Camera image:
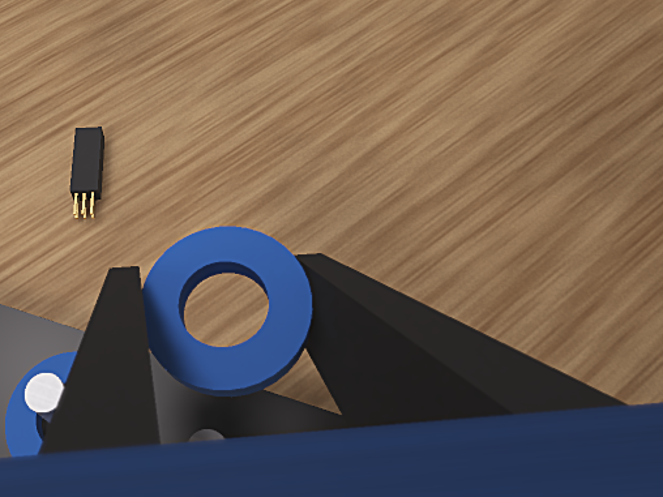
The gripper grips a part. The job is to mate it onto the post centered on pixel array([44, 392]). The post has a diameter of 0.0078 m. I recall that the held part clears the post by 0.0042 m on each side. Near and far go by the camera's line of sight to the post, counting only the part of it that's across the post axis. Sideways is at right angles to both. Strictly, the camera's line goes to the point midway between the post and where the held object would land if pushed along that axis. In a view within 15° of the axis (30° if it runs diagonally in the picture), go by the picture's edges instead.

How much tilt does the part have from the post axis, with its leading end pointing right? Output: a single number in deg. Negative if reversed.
+7

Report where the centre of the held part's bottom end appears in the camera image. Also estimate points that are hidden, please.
(226, 313)

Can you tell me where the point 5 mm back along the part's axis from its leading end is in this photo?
(223, 303)

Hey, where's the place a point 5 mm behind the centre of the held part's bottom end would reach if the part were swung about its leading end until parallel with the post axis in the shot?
(227, 303)

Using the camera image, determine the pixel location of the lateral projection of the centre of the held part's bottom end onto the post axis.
(28, 378)

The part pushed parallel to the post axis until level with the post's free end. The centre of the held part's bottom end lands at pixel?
(226, 332)
